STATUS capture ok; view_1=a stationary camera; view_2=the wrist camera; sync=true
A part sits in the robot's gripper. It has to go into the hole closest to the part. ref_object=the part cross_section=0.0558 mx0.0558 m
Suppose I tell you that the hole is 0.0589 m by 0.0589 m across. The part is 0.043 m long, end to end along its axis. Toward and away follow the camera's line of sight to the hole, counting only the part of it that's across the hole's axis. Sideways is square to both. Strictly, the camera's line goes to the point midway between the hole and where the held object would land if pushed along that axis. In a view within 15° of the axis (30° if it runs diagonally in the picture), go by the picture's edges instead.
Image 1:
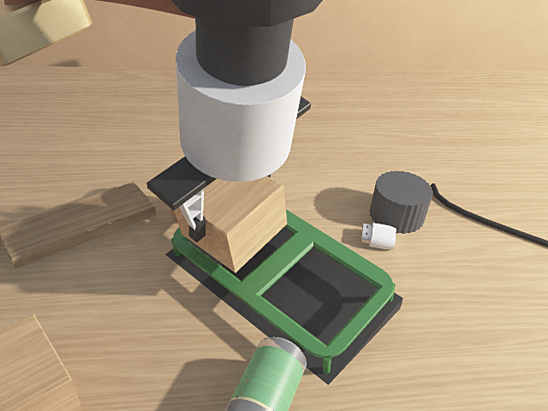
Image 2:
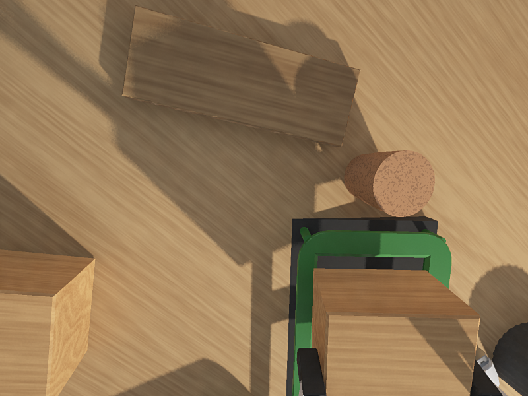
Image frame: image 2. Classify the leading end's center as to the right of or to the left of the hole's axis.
Left
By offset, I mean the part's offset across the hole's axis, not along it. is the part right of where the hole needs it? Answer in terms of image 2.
no
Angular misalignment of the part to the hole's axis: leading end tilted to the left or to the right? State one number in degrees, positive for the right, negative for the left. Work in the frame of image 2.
3
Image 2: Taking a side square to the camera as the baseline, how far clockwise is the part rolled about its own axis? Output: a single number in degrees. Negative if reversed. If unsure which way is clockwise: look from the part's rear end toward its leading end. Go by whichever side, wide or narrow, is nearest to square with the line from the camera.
27
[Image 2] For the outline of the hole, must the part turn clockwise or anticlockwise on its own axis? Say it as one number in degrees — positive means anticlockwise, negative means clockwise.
-1
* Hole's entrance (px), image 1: (240, 235)
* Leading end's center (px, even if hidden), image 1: (234, 229)
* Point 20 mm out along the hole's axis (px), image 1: (238, 217)
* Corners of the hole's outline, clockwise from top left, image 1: (186, 238), (240, 197), (294, 232), (240, 279)
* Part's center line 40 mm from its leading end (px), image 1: (227, 193)
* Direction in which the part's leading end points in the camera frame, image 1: [0.07, 0.67, 0.74]
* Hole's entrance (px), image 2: (368, 308)
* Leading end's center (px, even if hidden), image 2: (365, 319)
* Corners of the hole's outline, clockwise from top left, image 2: (318, 256), (426, 258), (415, 356), (313, 355)
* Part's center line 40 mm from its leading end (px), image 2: (394, 376)
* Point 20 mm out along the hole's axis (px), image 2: (382, 329)
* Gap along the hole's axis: 10.9 mm
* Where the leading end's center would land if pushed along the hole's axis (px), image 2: (359, 308)
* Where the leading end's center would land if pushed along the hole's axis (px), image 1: (236, 239)
